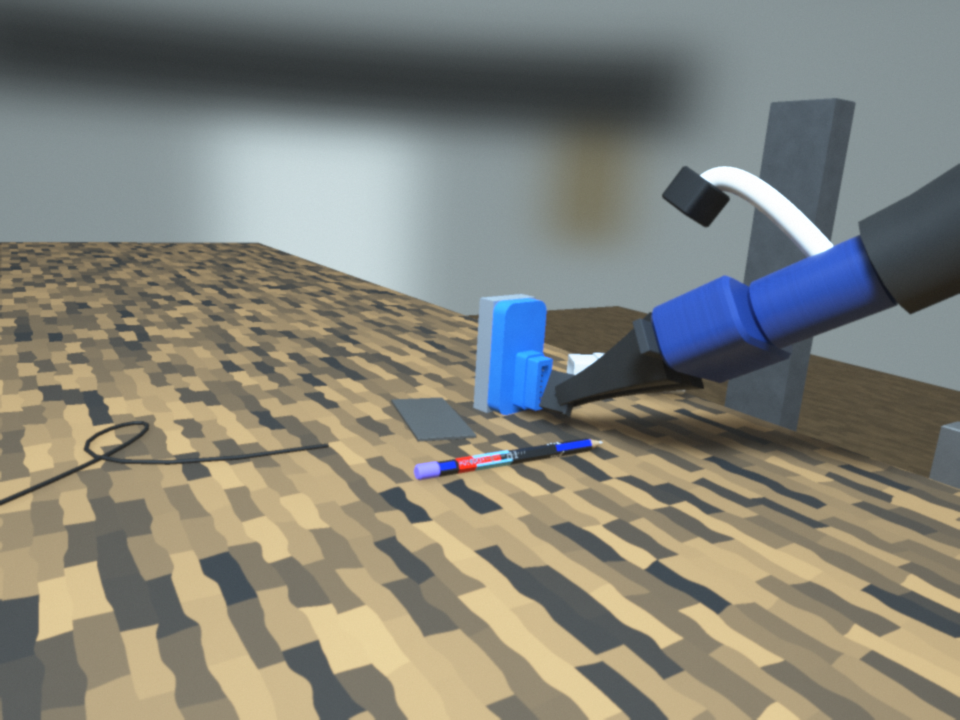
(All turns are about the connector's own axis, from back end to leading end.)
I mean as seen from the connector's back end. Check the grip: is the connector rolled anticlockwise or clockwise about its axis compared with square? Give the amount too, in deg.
Clockwise, 13.5°
